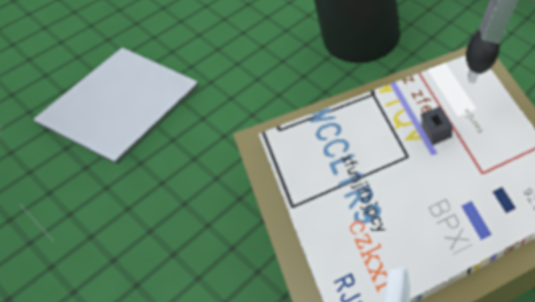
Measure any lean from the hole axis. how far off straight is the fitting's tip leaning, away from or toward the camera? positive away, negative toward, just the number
-14°
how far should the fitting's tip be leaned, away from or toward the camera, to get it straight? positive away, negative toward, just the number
+14°
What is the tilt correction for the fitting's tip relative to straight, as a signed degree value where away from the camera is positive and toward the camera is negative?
+14°
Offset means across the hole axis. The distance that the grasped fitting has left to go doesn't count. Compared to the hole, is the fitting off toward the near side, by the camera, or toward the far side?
Toward the far side, 8.9 mm.
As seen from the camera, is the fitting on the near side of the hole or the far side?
far
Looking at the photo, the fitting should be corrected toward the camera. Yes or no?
Yes
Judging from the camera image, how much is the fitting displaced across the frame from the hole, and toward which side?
11.7 mm toward the right
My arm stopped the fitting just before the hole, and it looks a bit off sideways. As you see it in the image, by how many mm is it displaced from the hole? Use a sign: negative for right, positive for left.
-11.7 mm
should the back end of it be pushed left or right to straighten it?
left
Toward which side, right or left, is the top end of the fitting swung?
right
